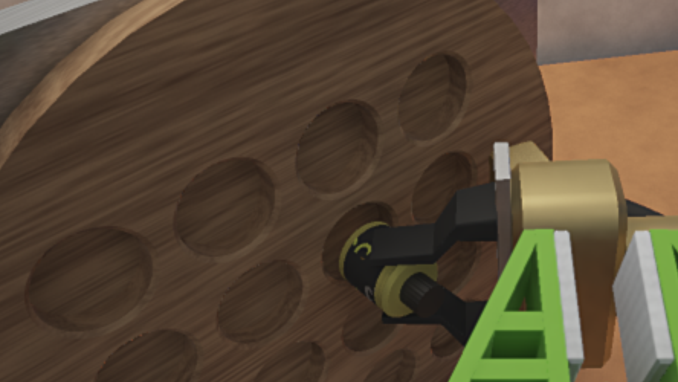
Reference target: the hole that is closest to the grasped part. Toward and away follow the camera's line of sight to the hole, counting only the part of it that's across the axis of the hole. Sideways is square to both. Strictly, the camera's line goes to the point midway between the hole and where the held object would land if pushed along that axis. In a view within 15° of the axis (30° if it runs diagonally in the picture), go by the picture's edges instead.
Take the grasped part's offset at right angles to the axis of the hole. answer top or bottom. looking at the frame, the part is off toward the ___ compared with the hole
bottom
